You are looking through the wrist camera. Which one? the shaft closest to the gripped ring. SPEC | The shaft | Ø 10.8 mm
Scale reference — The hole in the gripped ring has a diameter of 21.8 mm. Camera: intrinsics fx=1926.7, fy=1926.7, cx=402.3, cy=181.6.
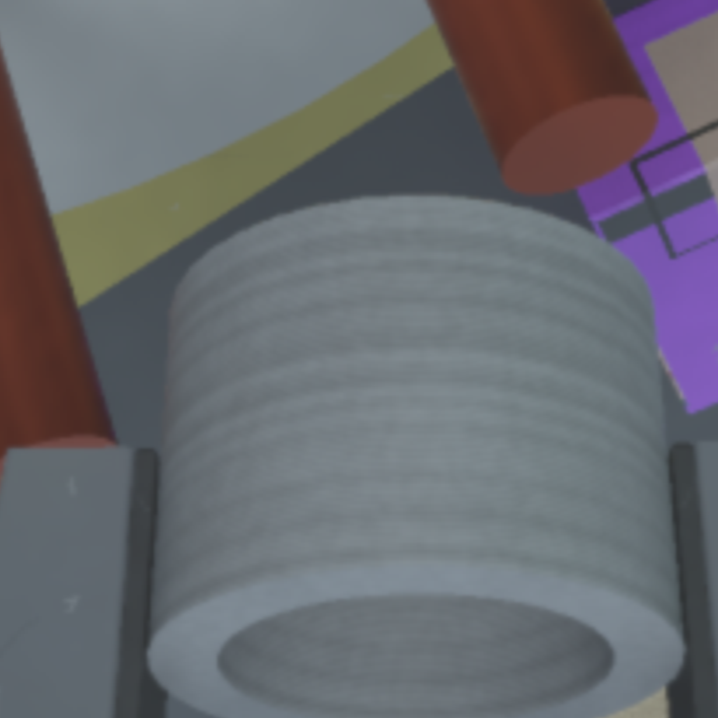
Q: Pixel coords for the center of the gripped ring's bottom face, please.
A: (412, 320)
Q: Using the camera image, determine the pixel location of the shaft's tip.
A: (580, 146)
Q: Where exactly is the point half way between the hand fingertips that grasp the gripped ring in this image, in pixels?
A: (414, 484)
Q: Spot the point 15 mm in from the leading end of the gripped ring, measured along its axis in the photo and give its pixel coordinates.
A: (414, 552)
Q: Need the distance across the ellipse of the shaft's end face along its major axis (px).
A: 168
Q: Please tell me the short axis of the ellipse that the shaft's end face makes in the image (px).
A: 76
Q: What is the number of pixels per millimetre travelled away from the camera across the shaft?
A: 7.2
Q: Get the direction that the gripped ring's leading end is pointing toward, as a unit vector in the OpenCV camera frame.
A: [-0.01, -0.84, 0.54]
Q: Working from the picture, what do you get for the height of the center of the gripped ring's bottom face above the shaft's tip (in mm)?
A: 8.2
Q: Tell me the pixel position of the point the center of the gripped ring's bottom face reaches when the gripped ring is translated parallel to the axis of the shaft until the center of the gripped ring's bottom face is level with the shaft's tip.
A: (369, 210)
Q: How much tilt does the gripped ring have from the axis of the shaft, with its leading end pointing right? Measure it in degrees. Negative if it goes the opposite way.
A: +18
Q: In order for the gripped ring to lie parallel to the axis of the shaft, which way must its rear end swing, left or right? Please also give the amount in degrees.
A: 18° right
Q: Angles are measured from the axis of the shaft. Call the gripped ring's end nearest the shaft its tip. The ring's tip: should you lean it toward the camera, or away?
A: toward
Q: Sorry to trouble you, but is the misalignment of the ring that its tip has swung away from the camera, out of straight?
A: Yes
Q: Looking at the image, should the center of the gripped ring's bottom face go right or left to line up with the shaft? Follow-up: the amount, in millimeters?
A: 13.9 mm right
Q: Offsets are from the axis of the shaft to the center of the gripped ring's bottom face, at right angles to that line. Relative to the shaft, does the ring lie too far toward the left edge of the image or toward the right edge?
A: It lies too far toward the left edge.
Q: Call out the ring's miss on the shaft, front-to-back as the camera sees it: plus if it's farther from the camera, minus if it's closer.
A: -3.3 mm
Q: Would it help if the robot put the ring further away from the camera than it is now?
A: Yes
